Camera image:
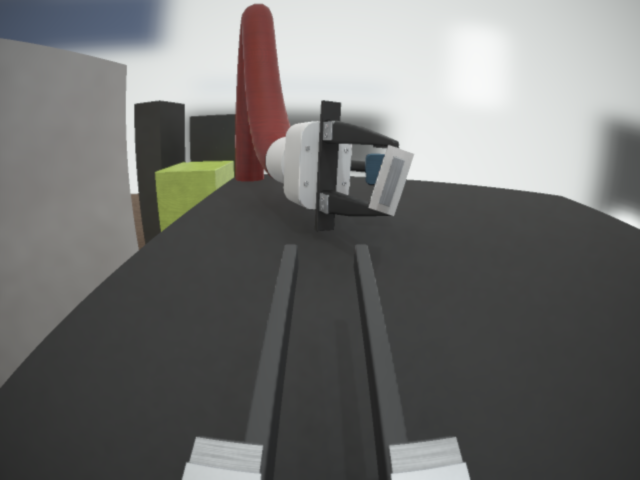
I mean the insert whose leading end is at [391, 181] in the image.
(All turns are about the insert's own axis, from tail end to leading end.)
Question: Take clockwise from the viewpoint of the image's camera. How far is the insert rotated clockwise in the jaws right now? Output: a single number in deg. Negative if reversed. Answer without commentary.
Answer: +13
